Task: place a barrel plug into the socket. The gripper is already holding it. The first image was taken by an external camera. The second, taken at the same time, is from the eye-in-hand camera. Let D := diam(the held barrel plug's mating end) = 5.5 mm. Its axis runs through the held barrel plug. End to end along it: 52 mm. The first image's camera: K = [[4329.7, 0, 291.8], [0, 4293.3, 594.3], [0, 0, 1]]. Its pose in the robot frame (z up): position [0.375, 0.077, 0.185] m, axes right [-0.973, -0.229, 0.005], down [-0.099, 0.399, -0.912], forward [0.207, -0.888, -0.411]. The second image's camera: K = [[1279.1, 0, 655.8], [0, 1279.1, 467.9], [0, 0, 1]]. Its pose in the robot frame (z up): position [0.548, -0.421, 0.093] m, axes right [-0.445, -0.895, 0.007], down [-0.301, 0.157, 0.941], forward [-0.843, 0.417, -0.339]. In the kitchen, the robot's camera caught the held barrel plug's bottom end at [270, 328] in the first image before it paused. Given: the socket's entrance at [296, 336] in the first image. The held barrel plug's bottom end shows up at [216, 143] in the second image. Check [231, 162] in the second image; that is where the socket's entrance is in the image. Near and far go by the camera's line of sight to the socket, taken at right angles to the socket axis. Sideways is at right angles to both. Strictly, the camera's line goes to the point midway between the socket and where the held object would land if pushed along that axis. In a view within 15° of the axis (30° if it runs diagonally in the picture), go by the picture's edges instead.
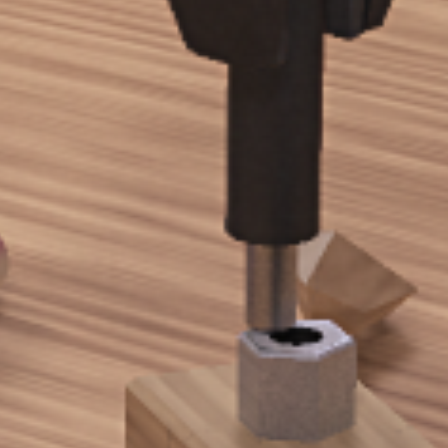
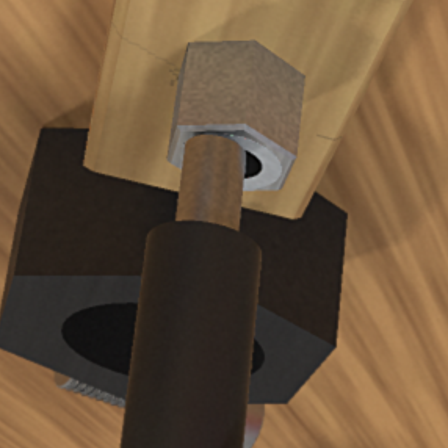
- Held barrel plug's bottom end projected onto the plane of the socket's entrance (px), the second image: [216, 142]
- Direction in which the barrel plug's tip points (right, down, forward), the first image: [-0.02, 0.91, 0.41]
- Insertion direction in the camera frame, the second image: [-0.01, -0.94, 0.34]
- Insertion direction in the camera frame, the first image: [0.00, 0.91, 0.41]
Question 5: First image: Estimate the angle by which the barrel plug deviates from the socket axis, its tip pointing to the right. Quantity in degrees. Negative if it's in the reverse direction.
-0.9
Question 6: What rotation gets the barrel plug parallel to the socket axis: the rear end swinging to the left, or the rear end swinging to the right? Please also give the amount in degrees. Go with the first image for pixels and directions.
Left, 0.9 degrees
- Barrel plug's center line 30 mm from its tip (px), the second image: [182, 444]
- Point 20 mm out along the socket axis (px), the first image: [297, 156]
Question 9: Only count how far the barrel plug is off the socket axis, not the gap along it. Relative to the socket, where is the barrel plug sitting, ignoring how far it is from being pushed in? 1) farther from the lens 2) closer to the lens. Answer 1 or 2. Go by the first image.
1
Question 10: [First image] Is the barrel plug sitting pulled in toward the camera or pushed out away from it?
Pushed out away from the camera, 1.8 mm.
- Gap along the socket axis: 0.2 mm
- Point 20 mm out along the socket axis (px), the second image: [208, 351]
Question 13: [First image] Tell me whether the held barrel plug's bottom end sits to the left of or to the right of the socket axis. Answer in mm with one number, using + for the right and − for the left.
-2.7
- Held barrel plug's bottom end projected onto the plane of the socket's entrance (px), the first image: [270, 329]
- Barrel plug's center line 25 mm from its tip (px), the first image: [274, 102]
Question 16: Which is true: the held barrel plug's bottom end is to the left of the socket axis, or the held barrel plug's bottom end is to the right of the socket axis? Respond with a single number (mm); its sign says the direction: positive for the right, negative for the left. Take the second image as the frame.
-1.5
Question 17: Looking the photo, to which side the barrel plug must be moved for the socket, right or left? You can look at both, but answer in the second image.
Right
